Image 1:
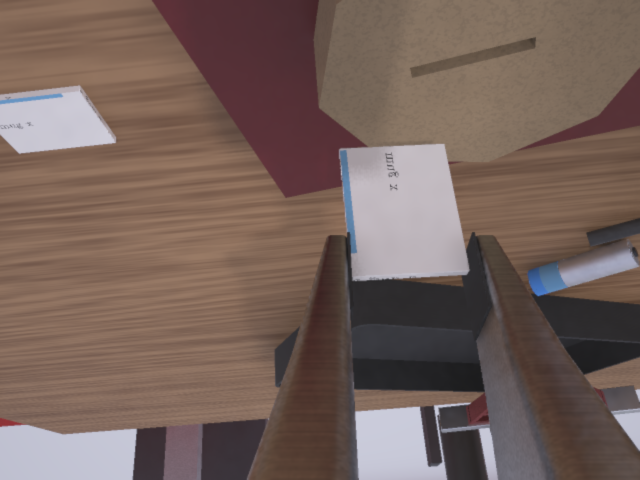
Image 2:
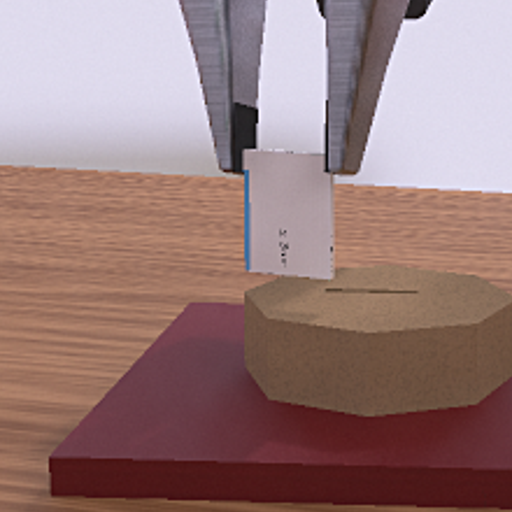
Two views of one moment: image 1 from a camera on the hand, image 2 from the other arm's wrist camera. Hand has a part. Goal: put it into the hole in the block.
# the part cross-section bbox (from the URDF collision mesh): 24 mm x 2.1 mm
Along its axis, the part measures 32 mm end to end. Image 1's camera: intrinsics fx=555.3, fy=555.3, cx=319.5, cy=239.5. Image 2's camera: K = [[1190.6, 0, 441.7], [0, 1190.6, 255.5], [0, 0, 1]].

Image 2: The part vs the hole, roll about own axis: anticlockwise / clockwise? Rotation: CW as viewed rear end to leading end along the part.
Clockwise
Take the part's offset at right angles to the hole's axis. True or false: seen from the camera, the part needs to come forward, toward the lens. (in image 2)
False
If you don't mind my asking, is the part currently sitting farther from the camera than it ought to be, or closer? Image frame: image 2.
closer
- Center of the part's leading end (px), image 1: (391, 148)
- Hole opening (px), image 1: (471, 58)
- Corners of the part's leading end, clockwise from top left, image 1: (339, 148), (444, 143), (442, 148), (339, 153)
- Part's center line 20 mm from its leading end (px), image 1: (402, 224)
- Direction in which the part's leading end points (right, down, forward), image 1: [-0.06, -0.89, 0.45]
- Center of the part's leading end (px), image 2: (289, 275)
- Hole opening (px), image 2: (371, 291)
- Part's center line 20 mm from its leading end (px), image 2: (288, 198)
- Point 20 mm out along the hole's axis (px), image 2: (371, 218)
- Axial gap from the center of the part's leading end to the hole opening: 0.0074 m
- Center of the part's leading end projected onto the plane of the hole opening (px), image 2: (289, 303)
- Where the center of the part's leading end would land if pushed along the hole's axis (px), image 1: (387, 122)
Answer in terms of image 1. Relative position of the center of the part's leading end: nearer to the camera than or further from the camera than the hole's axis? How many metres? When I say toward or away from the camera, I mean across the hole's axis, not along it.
Further, 0.0143 m
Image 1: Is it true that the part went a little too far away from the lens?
Yes
